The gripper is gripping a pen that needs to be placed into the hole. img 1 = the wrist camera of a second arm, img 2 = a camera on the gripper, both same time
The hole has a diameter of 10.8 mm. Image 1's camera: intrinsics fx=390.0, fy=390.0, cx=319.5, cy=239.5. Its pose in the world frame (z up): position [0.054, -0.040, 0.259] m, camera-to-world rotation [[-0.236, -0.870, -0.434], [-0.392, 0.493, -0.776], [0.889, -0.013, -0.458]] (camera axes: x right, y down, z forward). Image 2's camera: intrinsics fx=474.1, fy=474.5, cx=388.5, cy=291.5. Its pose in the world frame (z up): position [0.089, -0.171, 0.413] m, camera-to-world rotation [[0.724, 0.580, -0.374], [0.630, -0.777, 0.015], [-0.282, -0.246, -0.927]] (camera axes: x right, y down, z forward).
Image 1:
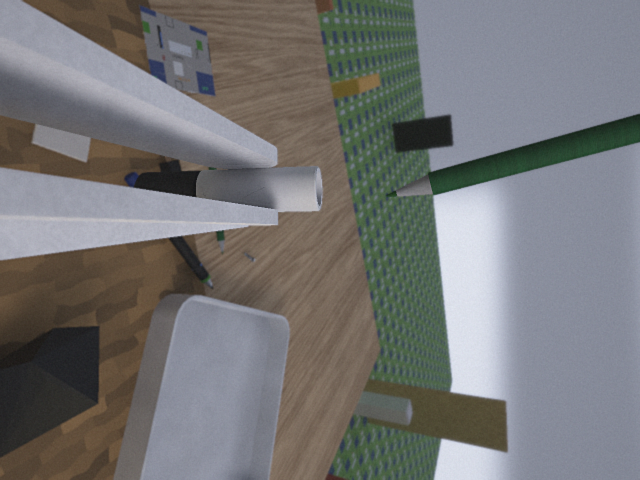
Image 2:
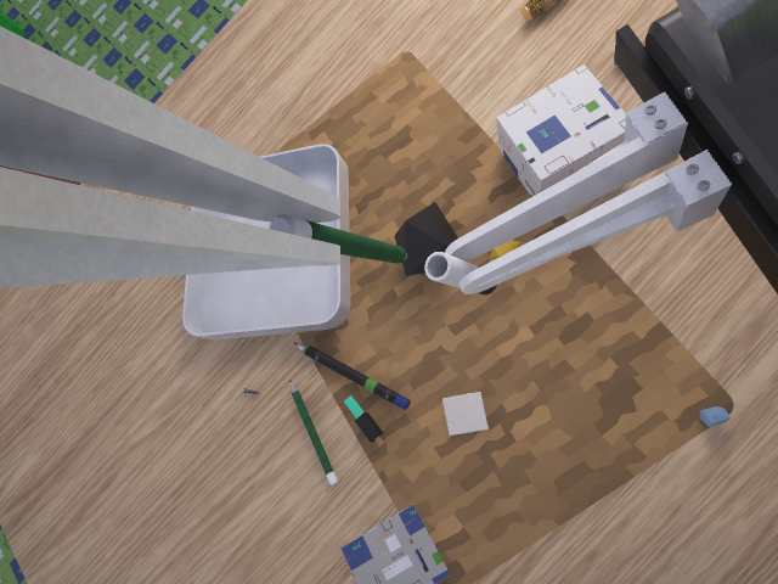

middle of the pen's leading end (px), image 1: (386, 196)
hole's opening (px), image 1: (319, 188)
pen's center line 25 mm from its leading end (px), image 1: (468, 173)
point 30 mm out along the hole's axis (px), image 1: (416, 186)
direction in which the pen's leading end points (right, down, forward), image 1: [-0.92, 0.23, 0.32]
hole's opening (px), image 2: (437, 266)
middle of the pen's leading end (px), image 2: (407, 256)
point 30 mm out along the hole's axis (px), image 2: (403, 254)
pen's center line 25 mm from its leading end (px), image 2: (388, 252)
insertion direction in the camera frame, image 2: [0.55, 0.12, 0.83]
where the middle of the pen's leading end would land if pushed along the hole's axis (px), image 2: (430, 264)
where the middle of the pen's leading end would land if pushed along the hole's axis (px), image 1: (320, 197)
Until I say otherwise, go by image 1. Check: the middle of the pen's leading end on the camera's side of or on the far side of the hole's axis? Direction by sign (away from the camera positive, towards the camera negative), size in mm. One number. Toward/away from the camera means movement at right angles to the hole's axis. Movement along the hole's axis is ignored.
2.8
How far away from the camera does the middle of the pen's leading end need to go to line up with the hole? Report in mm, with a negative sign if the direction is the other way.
-2.8
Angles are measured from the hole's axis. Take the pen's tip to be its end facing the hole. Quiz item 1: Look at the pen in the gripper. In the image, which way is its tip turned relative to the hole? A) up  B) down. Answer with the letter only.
B
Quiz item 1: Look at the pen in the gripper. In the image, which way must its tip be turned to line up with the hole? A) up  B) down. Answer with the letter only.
A
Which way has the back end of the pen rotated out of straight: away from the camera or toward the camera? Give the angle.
Toward the camera, 8°
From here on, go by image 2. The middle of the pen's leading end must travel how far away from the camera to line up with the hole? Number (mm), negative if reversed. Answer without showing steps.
-4.0
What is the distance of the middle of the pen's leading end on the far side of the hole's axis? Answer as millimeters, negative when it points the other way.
4.0
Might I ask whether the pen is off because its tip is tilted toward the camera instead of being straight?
No
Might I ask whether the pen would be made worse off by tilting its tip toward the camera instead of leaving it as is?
No
